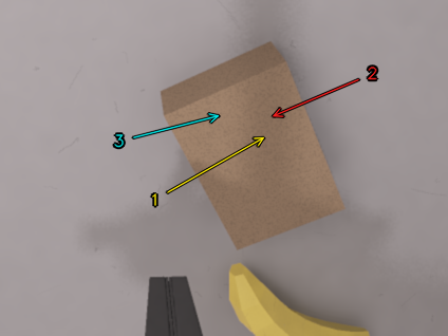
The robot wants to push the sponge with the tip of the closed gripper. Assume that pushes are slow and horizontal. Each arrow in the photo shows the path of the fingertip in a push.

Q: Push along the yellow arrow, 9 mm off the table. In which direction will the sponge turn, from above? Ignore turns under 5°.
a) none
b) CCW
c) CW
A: a

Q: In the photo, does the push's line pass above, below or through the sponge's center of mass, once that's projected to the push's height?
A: Through it

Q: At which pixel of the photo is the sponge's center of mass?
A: (253, 150)

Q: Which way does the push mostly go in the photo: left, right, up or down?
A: right

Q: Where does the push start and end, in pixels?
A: From (167, 192) to (263, 137)
